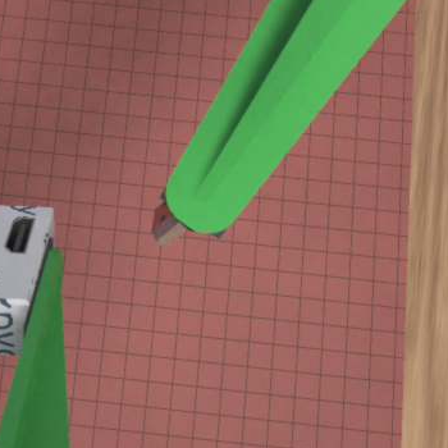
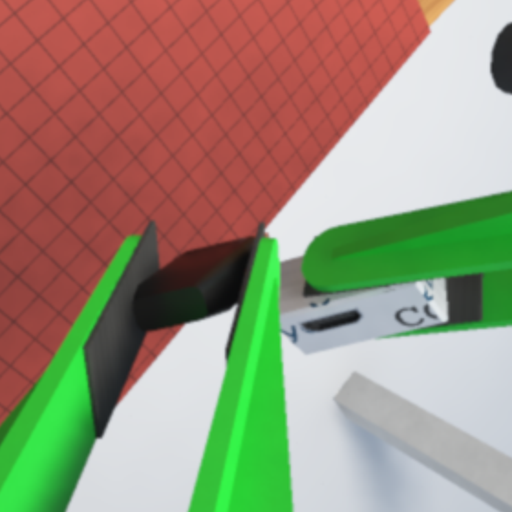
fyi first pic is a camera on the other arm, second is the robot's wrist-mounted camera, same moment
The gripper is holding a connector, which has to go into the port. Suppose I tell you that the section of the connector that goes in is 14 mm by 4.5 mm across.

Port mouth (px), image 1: (19, 234)
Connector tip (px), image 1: (159, 225)
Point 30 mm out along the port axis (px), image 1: (11, 125)
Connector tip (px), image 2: (239, 250)
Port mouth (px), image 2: (332, 321)
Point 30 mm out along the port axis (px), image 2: (327, 450)
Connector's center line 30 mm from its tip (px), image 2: (181, 299)
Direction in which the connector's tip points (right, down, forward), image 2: [0.15, -0.12, 0.98]
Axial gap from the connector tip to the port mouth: 1.8 mm
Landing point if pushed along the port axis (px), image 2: (240, 242)
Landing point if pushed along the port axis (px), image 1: (158, 231)

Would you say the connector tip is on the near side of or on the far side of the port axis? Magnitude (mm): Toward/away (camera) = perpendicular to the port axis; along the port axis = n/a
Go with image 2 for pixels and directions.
Near side, 27.9 mm

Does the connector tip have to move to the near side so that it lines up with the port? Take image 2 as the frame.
No

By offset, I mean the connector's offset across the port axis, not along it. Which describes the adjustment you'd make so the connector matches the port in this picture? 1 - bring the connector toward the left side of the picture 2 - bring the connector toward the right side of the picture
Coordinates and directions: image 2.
2

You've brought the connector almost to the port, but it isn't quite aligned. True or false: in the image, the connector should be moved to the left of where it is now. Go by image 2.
False

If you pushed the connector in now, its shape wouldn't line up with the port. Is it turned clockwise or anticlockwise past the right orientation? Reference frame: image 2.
It's turned clockwise past it.

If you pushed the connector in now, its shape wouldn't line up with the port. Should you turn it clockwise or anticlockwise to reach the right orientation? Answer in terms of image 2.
Turn it anticlockwise.

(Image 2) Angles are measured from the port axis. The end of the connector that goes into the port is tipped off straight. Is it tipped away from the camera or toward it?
away

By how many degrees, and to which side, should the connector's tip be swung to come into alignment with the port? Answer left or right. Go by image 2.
13.2 degrees, left

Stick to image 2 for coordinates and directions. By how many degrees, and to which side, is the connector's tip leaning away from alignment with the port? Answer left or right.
13.2 degrees, right

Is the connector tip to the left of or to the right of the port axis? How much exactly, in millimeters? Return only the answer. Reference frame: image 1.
Right, 35.1 mm
